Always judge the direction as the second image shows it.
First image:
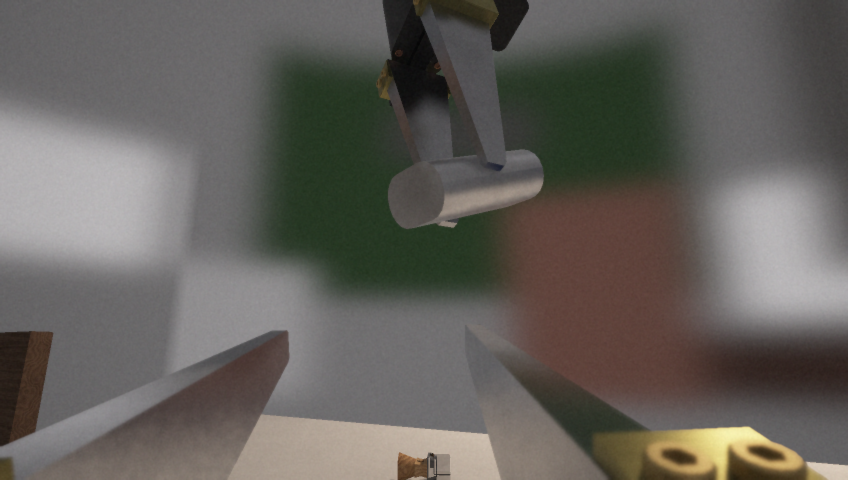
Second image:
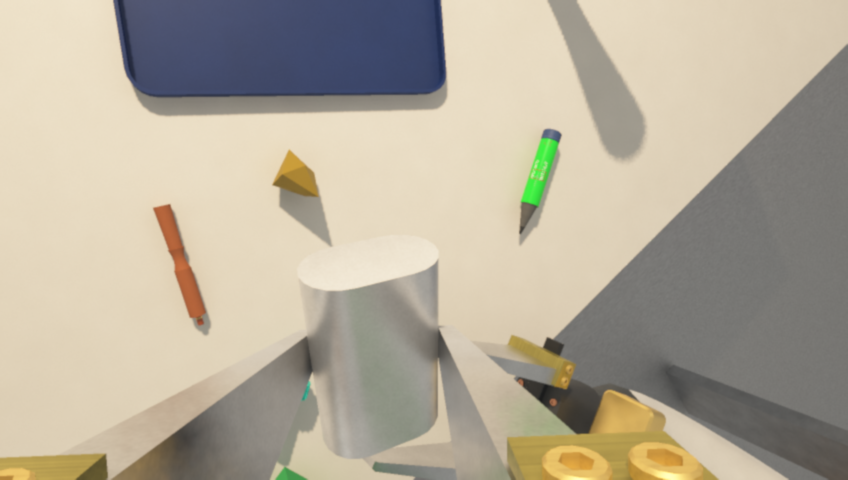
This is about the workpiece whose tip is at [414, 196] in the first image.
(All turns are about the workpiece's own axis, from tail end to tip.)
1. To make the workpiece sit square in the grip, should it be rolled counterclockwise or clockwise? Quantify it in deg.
Clockwise, 23°
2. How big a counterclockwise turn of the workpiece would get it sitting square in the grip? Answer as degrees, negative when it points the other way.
-23
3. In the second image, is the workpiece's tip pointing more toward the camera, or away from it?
Away
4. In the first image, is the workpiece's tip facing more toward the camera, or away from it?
Toward
